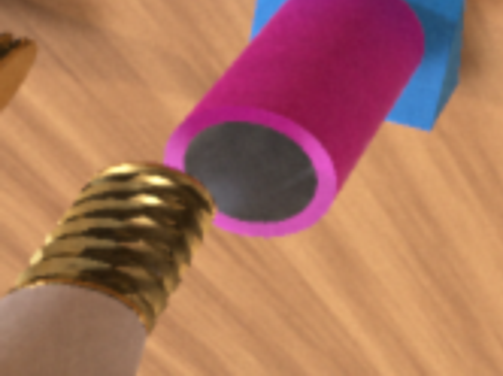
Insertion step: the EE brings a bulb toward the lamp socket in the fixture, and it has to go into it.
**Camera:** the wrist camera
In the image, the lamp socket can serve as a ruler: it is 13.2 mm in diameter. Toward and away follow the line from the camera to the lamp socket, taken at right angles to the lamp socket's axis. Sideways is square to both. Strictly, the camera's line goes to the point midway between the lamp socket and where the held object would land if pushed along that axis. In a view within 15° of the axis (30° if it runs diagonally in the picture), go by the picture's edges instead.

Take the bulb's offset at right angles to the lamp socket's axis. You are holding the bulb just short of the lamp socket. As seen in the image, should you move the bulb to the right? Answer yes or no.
Yes
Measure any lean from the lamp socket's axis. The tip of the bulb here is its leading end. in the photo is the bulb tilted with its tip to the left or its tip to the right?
left
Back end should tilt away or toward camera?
toward
